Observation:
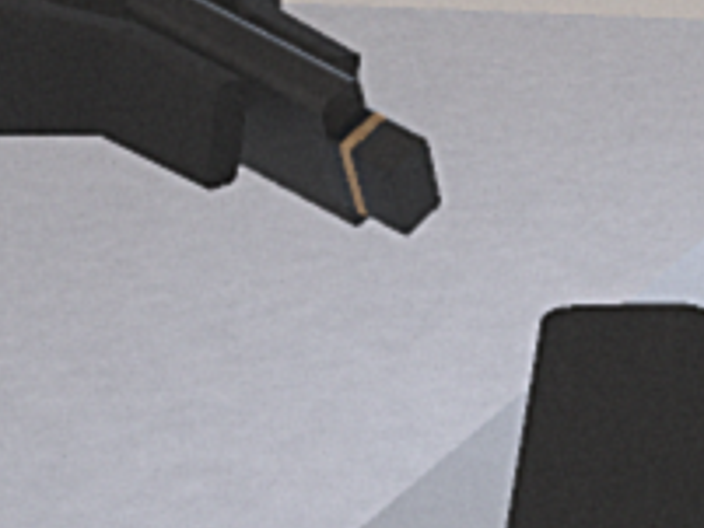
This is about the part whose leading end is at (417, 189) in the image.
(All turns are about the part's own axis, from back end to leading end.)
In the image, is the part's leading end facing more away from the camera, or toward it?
Toward

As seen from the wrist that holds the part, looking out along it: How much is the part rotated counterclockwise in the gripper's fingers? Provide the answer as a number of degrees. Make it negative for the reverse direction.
-28

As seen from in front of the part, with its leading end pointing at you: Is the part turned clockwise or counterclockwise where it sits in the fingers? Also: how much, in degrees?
Counterclockwise, 28 degrees

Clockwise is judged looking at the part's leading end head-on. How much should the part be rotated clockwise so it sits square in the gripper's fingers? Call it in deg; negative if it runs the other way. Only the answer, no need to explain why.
28

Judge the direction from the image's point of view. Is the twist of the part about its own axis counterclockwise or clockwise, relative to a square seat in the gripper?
Counterclockwise
